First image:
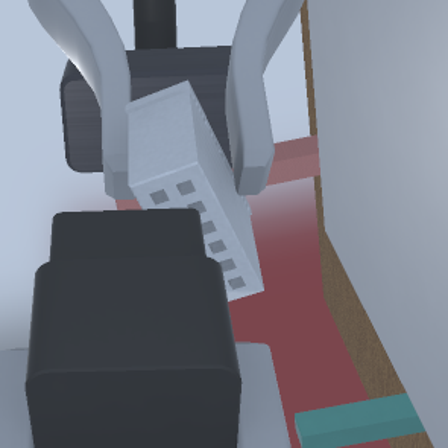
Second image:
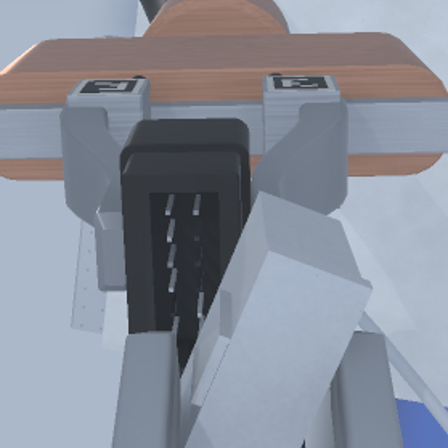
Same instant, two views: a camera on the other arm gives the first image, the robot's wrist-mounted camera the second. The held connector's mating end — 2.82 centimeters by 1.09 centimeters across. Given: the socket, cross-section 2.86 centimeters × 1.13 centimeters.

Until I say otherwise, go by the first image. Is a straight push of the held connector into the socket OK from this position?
No. Turn the held connector 23° anticlockwise, as seen from its tail end. Move the held connector 10.7 mm to the left and 6.7 mm toward the viewer. Then guide it straight in.
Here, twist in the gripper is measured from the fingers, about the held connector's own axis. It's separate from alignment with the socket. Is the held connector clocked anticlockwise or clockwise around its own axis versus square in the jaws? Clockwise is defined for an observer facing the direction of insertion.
clockwise
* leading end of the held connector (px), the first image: (199, 241)
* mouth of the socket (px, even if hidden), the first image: (129, 308)
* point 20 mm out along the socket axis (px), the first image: (125, 205)
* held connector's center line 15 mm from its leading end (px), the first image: (192, 180)
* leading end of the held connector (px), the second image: (258, 302)
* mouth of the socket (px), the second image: (183, 281)
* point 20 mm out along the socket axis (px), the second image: (172, 352)
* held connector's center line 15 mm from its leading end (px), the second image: (263, 363)
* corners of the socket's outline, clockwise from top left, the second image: (142, 192), (218, 192), (223, 367), (150, 367)
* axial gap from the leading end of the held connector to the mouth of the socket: 18.0 mm
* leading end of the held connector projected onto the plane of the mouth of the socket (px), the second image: (256, 244)
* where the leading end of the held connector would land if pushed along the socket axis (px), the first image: (213, 336)
